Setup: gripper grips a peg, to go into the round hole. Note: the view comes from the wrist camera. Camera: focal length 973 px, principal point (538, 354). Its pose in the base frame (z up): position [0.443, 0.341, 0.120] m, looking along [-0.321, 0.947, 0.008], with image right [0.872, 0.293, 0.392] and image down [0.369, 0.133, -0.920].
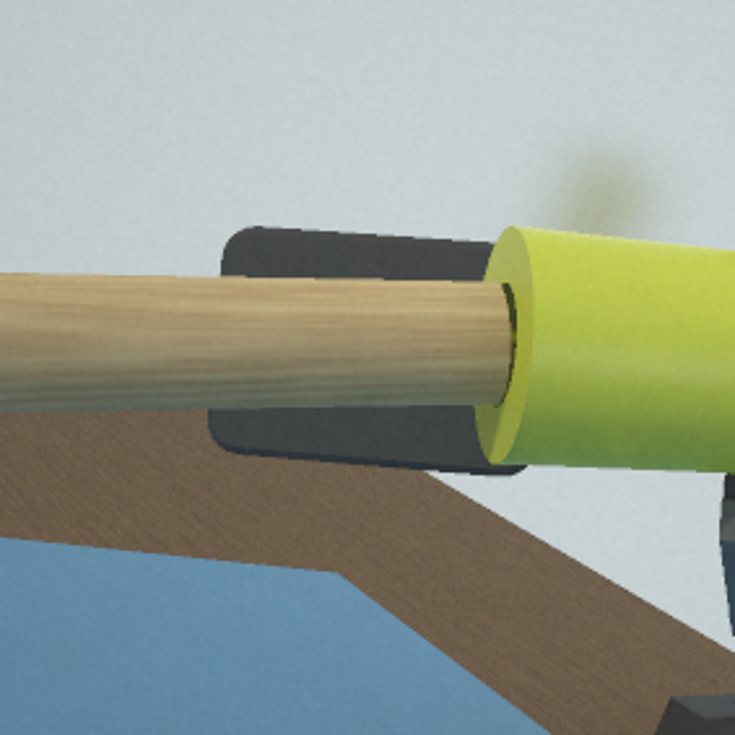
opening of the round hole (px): (500, 344)
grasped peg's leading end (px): (494, 343)
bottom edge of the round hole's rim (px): (495, 407)
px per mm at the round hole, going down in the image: 11.5
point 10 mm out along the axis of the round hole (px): (384, 336)
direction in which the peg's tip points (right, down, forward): [0.96, 0.00, 0.28]
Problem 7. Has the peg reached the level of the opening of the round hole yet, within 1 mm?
yes
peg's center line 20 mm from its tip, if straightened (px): (254, 325)
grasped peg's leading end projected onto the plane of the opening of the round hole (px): (500, 343)
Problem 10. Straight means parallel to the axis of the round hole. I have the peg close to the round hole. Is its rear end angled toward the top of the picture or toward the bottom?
Bottom
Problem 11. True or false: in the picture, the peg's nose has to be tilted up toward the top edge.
False
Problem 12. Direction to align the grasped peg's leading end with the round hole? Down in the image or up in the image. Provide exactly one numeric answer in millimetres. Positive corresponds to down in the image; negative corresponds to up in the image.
0
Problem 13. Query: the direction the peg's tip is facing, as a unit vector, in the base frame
[0.74, 0.55, 0.38]
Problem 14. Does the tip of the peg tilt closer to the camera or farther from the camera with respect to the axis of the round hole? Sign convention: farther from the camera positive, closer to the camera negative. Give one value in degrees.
0.3
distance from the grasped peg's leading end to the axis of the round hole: 0 mm
